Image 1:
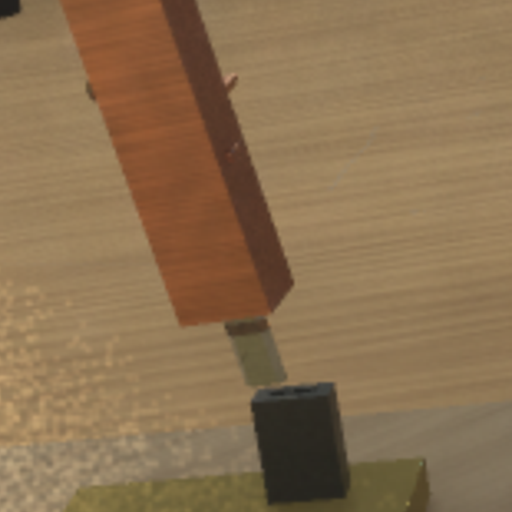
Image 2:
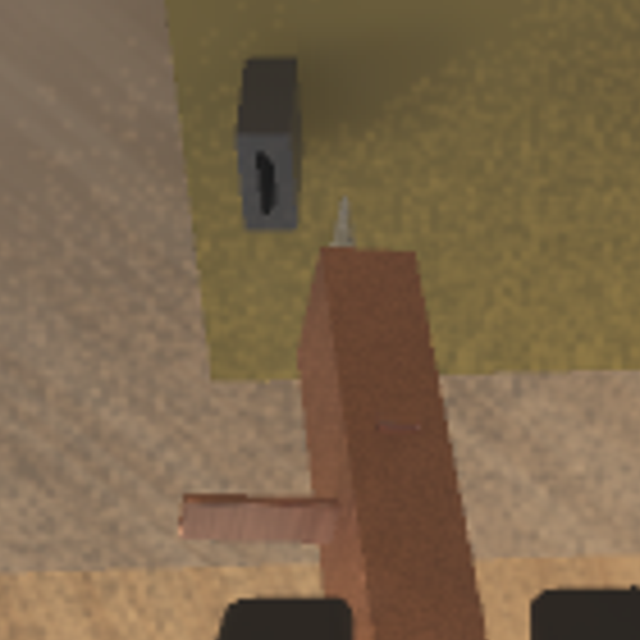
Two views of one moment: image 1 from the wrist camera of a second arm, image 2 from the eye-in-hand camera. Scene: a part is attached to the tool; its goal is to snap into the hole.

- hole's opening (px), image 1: (292, 392)
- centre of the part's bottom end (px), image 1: (265, 384)
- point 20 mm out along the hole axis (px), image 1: (257, 185)
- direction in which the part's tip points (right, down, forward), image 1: [0.30, 0.90, 0.31]
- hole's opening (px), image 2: (267, 183)
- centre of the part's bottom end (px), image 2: (341, 218)
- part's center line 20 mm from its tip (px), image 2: (376, 448)
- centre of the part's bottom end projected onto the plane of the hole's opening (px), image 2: (342, 195)
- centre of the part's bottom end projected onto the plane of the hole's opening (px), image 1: (270, 412)
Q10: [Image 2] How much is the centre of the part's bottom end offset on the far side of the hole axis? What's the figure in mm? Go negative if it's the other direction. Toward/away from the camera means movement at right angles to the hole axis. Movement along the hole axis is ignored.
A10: 0.5
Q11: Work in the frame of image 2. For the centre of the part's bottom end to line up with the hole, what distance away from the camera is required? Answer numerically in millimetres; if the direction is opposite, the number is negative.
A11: -0.5
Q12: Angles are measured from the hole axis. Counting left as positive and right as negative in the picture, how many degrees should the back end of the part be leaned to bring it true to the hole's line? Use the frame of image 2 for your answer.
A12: 7°
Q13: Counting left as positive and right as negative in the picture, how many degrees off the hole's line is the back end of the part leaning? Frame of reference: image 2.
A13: -7°
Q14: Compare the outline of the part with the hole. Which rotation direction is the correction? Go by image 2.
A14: Counterclockwise
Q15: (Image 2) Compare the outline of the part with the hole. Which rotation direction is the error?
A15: Clockwise
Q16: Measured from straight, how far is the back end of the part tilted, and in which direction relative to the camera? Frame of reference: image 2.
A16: 7°, away from the camera
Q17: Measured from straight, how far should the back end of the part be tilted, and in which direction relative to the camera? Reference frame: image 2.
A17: 7°, toward the camera
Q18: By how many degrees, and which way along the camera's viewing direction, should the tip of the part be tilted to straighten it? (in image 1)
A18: 4° toward the camera
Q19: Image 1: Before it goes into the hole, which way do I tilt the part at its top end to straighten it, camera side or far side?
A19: Far side
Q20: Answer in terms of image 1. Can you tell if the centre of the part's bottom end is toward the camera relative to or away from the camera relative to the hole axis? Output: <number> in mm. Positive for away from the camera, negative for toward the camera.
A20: -4.5
